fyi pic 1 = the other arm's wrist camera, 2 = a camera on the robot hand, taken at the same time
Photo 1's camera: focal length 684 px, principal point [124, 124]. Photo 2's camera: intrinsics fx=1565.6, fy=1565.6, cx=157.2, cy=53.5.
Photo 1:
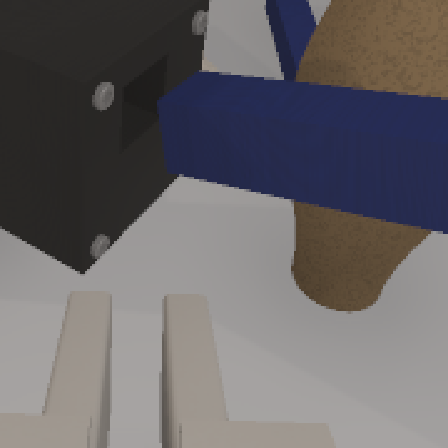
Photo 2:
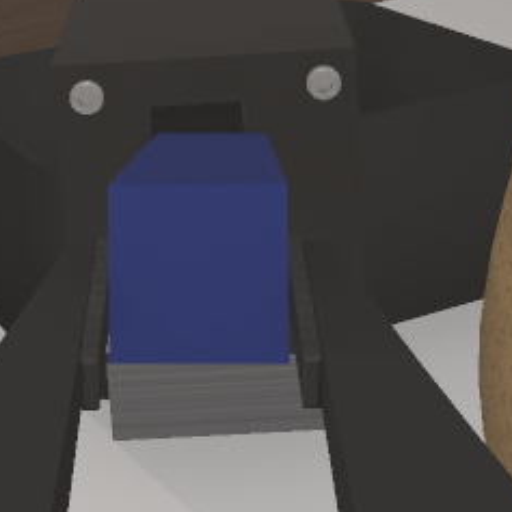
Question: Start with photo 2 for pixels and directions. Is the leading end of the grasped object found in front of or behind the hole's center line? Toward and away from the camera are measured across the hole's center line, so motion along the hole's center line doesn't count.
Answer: behind

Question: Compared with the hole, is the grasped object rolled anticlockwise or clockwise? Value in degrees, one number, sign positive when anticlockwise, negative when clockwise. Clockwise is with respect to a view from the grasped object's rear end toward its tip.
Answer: -3.0

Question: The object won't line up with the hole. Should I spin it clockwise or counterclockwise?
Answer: Spin it 3.0° counterclockwise.

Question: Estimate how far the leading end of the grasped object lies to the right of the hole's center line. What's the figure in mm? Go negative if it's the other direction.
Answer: 2.7

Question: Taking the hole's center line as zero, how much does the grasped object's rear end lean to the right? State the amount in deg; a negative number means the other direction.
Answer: -1.2

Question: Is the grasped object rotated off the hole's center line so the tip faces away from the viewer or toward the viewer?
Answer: away

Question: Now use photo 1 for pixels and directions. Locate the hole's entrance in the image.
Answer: [144, 103]

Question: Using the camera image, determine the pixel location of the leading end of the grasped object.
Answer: [182, 120]

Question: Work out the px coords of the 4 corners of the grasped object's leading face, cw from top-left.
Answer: [156, 101], [198, 70], [205, 138], [166, 172]

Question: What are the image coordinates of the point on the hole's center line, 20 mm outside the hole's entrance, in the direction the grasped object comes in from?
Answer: [222, 136]

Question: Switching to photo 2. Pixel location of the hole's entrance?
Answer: [194, 156]

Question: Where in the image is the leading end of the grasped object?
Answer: [211, 187]

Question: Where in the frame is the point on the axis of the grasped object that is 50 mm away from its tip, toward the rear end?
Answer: [206, 219]

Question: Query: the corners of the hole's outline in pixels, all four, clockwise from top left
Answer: [136, 108], [245, 101], [251, 203], [144, 210]

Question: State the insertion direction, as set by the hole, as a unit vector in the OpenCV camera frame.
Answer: [0.02, -0.26, 0.96]

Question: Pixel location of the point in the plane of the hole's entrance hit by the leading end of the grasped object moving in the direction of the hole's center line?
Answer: [211, 168]

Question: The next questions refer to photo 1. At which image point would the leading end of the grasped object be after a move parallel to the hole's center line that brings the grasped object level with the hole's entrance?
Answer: [149, 106]

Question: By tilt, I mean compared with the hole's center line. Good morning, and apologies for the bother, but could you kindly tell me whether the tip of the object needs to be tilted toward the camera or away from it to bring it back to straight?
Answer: Toward

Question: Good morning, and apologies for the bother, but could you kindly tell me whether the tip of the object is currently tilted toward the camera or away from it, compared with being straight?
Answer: Away
